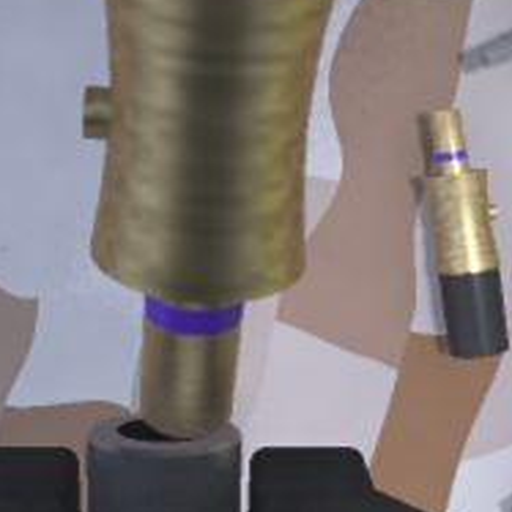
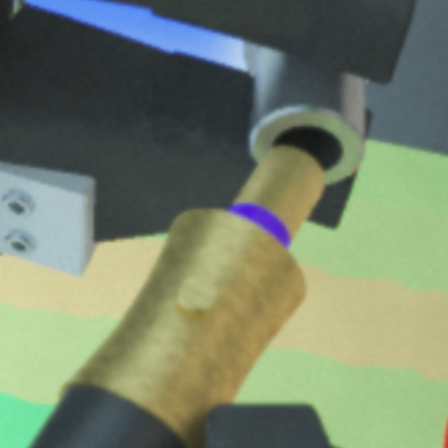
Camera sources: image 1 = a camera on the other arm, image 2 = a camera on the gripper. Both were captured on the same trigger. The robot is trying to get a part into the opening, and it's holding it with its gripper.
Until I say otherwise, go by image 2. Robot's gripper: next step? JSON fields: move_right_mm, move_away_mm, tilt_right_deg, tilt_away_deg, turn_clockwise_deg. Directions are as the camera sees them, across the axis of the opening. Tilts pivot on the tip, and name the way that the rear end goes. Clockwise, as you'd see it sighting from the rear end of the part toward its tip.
{"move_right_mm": 1.2, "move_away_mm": -1.4, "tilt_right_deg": 22, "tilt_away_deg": 1, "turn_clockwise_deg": 0}
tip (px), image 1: [185, 411]
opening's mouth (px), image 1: [164, 429]
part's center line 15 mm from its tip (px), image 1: [199, 231]
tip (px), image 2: [295, 170]
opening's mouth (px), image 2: [307, 150]
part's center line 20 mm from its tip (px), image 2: [206, 313]
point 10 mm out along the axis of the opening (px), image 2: [305, 225]
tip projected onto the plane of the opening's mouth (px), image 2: [295, 158]
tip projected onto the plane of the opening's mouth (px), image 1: [185, 432]
